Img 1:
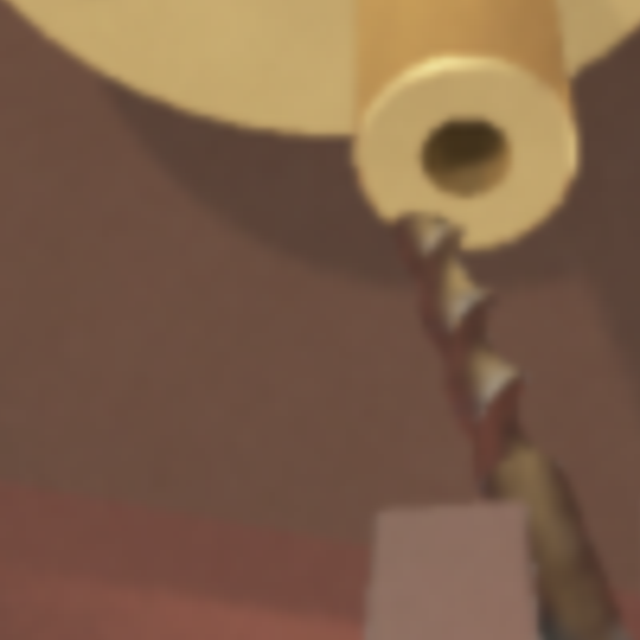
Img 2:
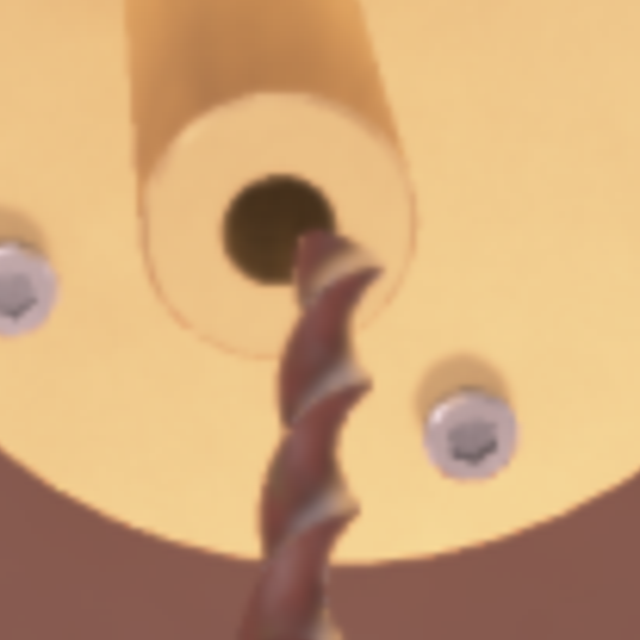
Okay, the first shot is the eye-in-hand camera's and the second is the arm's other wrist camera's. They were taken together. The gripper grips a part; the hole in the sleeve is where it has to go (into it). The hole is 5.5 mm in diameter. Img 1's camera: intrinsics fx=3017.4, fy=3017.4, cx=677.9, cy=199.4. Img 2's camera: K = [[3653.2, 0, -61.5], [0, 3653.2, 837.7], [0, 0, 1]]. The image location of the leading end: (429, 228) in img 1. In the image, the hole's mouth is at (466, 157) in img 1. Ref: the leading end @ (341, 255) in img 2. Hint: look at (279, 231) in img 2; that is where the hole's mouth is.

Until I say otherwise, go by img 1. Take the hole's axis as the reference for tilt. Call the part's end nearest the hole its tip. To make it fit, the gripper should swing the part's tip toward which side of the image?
Right
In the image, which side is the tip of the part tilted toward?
Left
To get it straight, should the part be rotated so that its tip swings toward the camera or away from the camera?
Toward the camera
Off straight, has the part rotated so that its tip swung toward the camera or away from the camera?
Away from the camera
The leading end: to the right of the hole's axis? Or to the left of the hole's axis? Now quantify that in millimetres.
2.4 mm left
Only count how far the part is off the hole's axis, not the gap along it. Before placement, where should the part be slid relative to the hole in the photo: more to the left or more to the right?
It should be slid more to the right.
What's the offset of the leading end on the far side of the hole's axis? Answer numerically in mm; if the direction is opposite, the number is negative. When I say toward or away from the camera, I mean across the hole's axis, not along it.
1.0
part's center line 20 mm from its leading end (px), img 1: (479, 367)
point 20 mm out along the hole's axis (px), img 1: (479, 341)
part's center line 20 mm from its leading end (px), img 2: (313, 481)
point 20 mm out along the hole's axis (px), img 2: (305, 379)
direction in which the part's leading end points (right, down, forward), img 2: [0.15, -0.59, 0.79]
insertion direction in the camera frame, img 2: [0.03, -0.46, 0.89]
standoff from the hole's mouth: 6.3 mm
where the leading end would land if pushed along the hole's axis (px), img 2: (331, 212)
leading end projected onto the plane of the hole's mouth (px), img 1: (426, 173)
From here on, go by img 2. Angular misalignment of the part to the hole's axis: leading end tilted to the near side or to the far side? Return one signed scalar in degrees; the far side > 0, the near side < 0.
-7
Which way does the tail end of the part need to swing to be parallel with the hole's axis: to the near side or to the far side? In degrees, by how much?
7° to the near side
